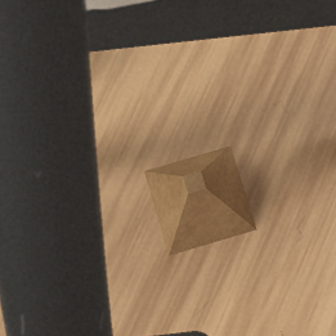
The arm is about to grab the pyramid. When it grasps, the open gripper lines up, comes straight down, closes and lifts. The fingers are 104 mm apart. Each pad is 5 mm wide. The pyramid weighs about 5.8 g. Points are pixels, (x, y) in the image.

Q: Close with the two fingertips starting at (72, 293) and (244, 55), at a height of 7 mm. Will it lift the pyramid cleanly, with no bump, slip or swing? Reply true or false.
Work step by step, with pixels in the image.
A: Way in: clear.
The fingers overlap it by 4 mm from their tips.
They meet a corner or a slope.
That's too steep for friction to hold.
Answer: false
